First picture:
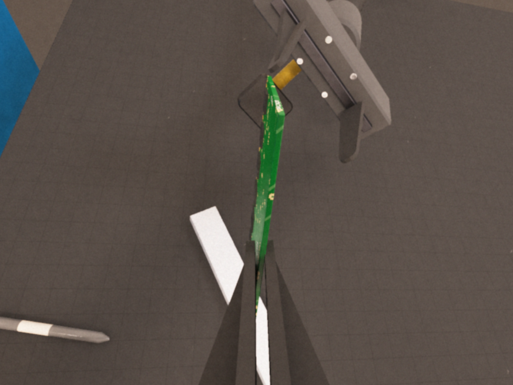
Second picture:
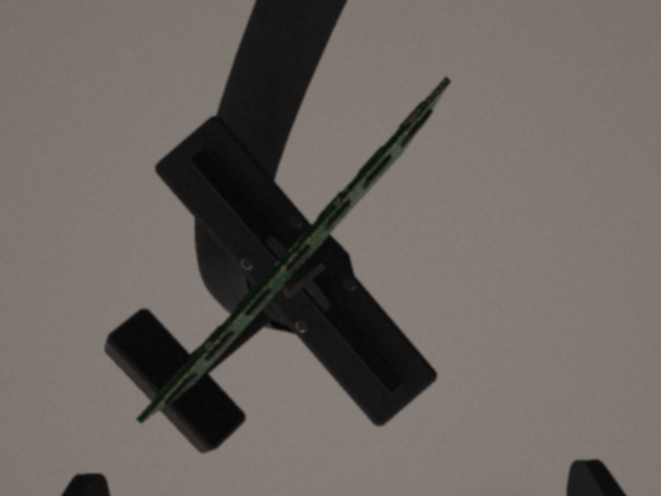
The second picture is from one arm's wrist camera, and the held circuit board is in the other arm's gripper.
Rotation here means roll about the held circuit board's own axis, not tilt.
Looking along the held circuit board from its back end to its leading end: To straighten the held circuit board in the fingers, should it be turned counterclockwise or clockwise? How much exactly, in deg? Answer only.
7 deg counterclockwise
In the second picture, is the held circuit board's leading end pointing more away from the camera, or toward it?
toward
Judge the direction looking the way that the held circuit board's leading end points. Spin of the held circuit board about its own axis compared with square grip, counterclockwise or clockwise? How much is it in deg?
7 deg clockwise
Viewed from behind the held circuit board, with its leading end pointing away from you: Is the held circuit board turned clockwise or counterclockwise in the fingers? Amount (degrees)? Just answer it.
7 deg clockwise
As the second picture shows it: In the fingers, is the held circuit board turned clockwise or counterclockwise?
counterclockwise
